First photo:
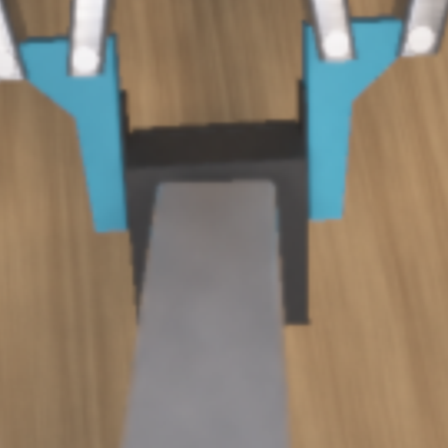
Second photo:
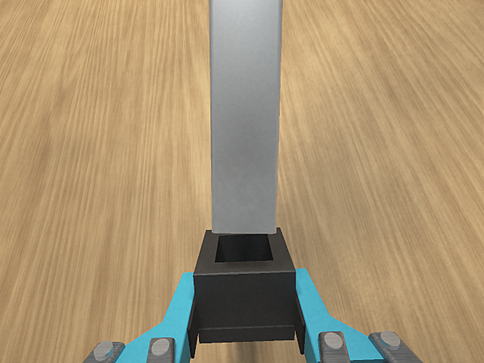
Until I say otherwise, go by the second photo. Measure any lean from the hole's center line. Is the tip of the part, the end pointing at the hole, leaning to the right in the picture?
No

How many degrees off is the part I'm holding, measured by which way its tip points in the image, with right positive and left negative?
-2°

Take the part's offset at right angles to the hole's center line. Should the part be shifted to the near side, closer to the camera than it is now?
No

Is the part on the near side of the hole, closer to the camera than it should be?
Yes

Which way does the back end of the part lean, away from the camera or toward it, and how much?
Away from the camera, 6 degrees.
